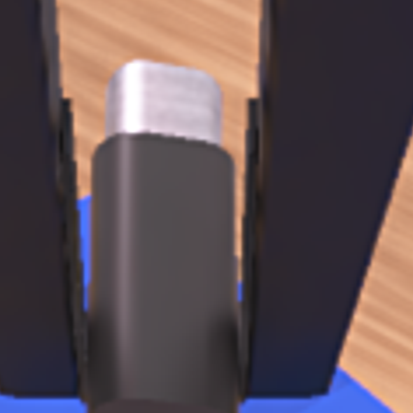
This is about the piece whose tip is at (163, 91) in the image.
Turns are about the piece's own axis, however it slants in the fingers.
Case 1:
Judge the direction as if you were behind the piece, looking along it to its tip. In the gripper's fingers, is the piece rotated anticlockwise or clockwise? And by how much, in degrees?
clockwise, 12.4°
